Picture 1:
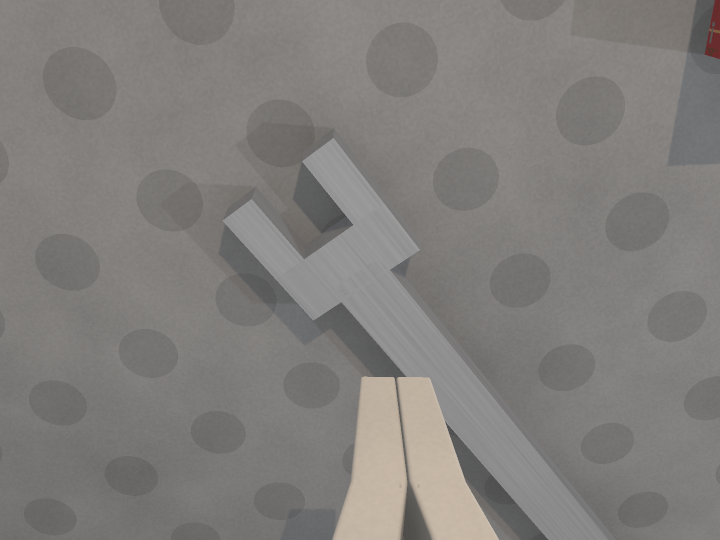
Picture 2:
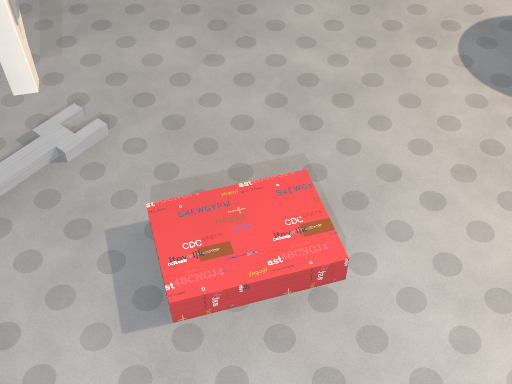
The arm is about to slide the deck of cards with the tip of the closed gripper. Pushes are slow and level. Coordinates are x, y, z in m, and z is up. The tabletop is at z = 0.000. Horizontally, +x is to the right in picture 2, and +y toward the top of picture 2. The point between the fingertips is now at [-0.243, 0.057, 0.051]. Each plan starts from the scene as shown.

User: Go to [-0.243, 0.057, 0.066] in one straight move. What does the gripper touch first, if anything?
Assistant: Nothing

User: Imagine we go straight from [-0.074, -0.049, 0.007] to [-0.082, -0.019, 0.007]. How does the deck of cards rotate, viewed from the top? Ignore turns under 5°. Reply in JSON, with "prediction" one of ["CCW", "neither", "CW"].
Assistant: {"prediction": "CCW"}

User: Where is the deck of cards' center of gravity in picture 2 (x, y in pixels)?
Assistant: [244, 241]

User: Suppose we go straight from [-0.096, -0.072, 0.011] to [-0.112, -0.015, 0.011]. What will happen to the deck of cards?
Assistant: It slides, and turns counterclockwise by about 15° (seen from above).

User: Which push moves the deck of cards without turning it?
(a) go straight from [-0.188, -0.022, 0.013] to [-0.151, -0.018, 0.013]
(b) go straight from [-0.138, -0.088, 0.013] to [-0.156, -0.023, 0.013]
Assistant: (a)

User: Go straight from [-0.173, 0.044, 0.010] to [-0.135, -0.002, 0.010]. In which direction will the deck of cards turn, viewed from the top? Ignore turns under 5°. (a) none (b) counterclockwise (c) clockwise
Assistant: a

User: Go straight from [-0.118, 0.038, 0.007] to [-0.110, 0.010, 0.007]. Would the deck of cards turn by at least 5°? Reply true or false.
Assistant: true

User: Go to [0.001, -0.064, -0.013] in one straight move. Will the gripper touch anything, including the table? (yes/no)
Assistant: yes

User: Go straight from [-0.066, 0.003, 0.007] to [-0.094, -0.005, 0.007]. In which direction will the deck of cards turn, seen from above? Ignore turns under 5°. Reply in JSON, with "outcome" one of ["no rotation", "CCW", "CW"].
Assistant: {"outcome": "no rotation"}

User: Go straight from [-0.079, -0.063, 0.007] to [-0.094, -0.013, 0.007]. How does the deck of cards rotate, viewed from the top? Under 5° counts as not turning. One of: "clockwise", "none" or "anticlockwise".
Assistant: anticlockwise

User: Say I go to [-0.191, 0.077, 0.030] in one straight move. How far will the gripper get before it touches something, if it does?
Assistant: All the way

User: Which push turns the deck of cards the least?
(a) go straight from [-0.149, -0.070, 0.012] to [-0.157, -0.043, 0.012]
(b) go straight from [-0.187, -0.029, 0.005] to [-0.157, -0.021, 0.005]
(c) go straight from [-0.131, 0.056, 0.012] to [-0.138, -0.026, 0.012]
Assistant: (b)
